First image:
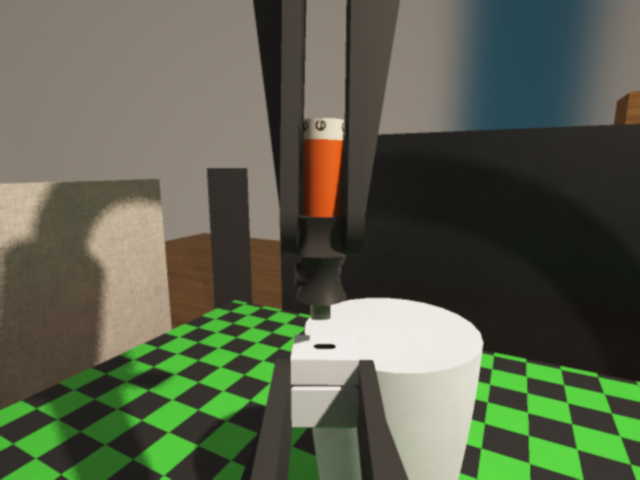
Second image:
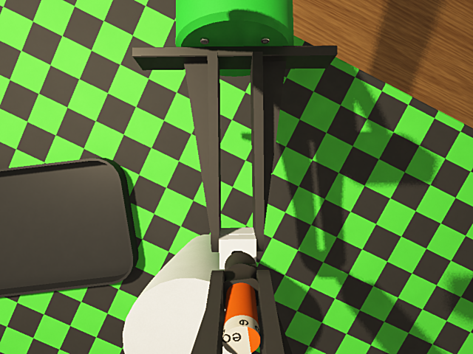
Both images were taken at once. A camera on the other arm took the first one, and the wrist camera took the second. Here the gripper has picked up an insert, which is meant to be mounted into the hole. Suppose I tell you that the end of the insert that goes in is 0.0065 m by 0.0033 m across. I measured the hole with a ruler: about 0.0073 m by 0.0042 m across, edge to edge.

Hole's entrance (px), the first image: x=324, y=346
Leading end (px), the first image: x=320, y=318
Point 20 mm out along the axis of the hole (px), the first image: x=324, y=285
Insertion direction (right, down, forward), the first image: [0.00, 0.98, 0.19]
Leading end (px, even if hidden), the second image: x=240, y=261
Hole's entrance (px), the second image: x=237, y=254
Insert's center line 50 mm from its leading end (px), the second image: x=241, y=321
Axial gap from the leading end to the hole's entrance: 9.5 mm
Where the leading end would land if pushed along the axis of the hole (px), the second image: x=240, y=254
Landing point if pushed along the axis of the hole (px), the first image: x=320, y=346

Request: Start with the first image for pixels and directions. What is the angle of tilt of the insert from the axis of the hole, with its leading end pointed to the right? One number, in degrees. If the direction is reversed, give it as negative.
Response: -1

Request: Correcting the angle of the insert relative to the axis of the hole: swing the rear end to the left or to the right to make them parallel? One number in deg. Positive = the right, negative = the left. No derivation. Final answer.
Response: -1

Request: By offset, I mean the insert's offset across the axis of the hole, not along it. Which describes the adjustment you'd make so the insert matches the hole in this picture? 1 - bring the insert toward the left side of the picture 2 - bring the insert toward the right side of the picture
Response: 2

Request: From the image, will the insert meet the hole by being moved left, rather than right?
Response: No
